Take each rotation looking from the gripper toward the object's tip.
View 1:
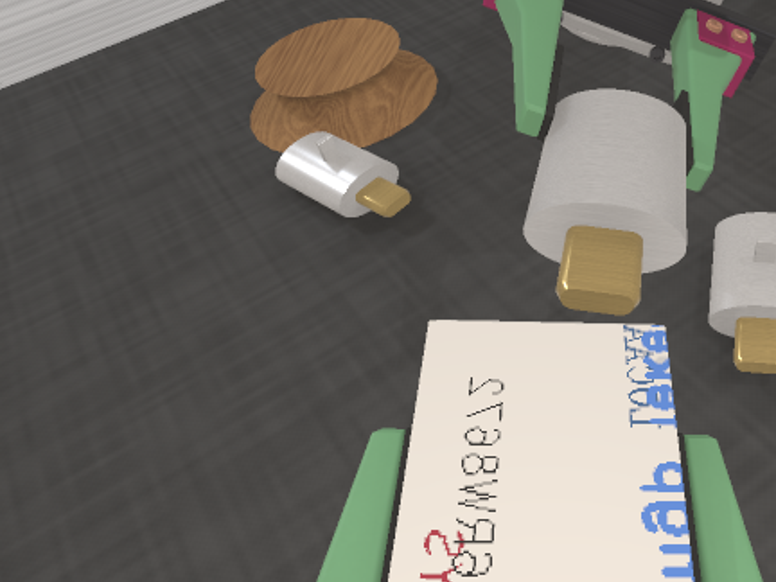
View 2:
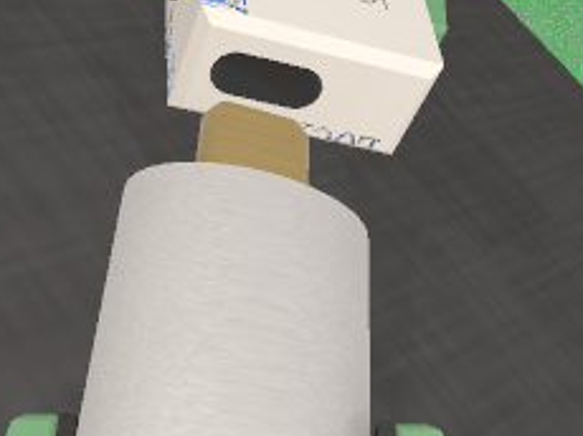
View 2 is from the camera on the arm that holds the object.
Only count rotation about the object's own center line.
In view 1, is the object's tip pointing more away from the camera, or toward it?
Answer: toward
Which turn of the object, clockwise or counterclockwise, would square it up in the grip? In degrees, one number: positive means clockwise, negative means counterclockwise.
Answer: -14.7
